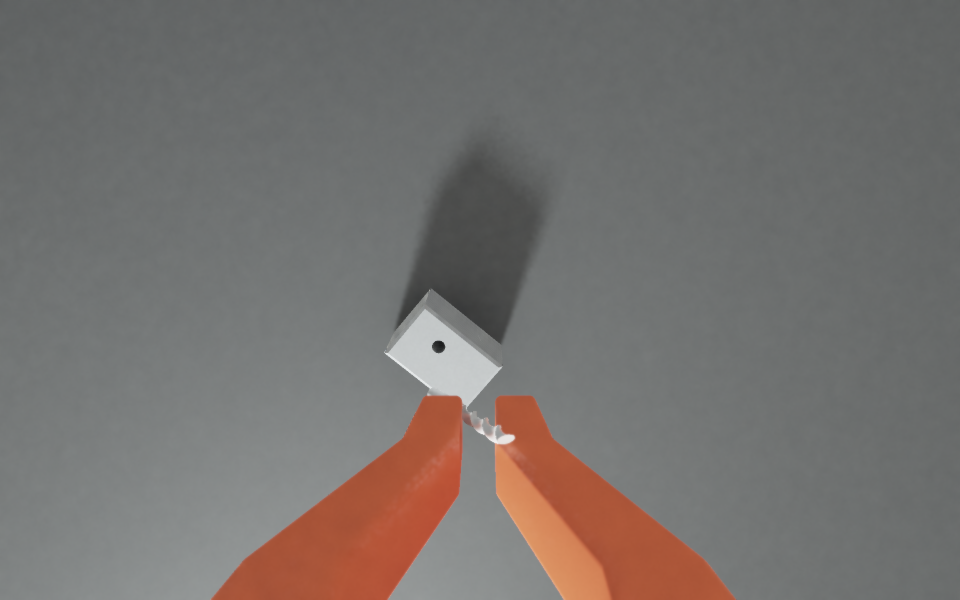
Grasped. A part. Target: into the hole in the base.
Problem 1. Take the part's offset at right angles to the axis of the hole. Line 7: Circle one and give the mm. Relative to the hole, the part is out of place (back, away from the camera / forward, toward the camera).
Back, away from the camera, 2.6 mm

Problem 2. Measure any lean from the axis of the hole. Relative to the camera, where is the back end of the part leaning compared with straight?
Toward the camera

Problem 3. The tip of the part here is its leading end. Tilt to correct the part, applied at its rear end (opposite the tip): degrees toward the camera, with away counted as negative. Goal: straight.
-15.9°

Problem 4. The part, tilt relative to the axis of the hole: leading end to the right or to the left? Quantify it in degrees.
Left, 13.4 degrees

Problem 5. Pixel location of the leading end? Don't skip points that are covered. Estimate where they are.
[433, 393]

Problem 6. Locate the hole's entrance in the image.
[438, 346]

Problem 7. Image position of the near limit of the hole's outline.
[440, 340]

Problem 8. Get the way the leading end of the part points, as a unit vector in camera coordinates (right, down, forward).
[-0.28, 0.01, 0.96]

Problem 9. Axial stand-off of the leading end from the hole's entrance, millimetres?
29.7 mm

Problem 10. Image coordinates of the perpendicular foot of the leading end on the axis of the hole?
[430, 382]

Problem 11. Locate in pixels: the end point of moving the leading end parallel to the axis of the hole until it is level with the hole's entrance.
[441, 356]
